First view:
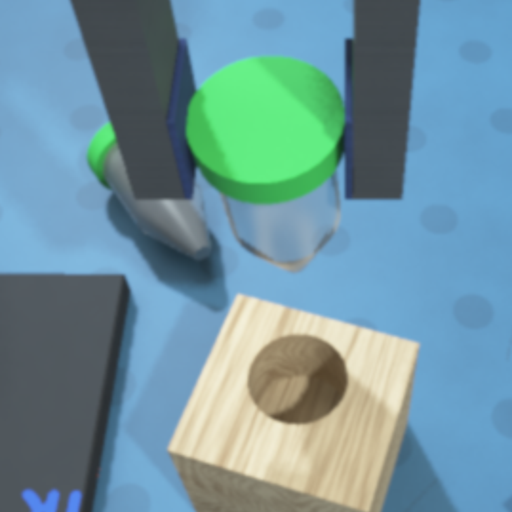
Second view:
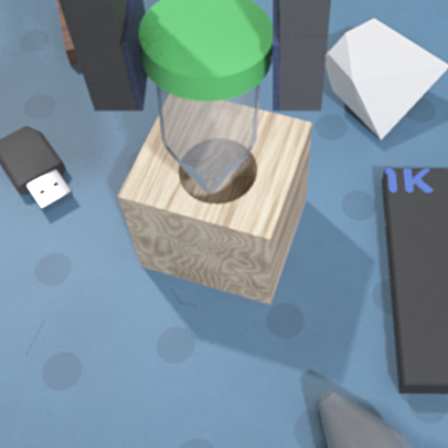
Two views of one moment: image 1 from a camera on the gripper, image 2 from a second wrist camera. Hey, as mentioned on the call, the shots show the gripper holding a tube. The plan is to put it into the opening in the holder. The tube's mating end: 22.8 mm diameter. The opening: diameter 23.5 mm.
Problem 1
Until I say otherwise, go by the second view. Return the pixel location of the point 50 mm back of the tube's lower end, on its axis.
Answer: [206, 34]
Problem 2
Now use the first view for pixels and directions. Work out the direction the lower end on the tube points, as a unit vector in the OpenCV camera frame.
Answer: [0.05, 0.46, 0.88]
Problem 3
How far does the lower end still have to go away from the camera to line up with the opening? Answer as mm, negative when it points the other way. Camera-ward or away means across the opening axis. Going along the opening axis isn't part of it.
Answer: -18
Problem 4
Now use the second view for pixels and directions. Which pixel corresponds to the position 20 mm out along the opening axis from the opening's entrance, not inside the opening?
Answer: [213, 129]
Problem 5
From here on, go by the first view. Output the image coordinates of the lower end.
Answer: [295, 261]
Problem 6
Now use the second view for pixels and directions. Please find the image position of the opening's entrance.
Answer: [218, 170]
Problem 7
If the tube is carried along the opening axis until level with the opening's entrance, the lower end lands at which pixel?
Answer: [216, 224]
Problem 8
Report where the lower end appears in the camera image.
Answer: [210, 184]
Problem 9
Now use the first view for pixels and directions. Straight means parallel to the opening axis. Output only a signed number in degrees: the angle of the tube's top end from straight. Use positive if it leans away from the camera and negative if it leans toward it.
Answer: -5
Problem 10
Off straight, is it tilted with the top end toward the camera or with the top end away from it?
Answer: Top toward
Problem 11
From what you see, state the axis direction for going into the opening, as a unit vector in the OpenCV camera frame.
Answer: [0.00, 0.54, 0.84]
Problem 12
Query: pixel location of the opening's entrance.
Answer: [297, 377]
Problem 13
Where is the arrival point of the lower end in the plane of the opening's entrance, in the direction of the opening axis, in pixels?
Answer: [299, 310]
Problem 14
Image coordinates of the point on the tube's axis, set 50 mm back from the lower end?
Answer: [265, 120]
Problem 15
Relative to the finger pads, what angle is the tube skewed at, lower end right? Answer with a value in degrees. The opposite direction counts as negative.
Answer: 3
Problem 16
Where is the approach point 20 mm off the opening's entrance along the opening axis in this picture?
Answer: [293, 335]
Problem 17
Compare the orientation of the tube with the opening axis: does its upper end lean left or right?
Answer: Left
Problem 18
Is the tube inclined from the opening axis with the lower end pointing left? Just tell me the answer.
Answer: No
